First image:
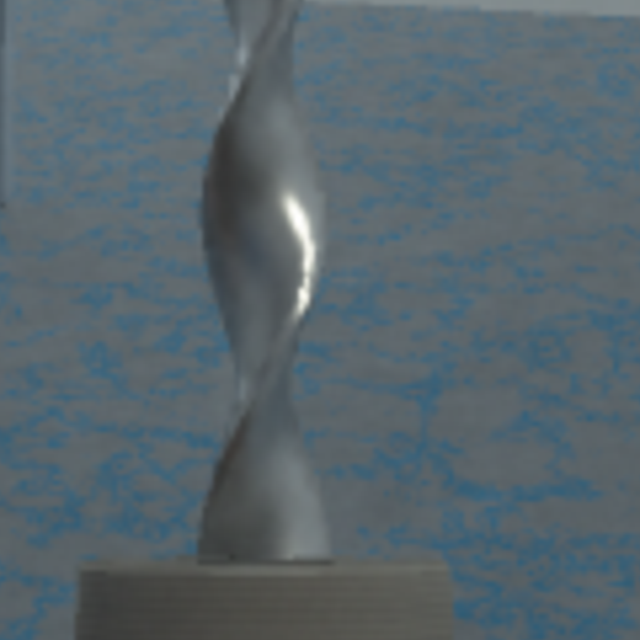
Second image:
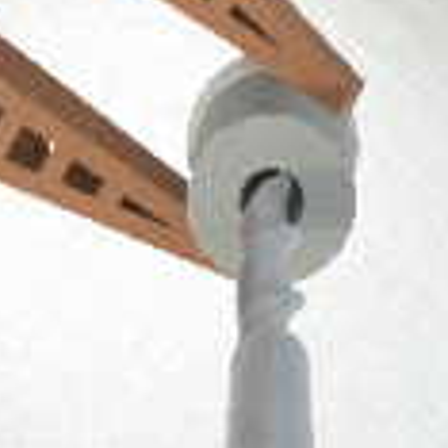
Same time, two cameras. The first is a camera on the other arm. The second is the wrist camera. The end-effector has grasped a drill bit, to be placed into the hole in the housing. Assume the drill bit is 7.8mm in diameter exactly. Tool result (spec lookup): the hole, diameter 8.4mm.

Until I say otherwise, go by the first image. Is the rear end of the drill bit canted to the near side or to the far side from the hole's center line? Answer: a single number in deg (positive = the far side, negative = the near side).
0
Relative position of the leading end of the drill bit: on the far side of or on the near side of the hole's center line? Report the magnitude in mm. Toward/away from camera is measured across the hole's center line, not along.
0.0 mm
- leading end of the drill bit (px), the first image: [264, 557]
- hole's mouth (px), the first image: [264, 560]
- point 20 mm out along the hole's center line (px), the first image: [264, 211]
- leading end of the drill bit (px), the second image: [271, 201]
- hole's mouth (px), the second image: [271, 201]
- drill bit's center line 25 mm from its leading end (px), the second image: [271, 274]
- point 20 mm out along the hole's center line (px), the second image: [271, 257]
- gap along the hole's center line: 0.1 mm
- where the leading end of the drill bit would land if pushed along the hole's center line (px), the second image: [271, 201]
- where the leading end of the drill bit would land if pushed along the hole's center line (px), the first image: [264, 560]
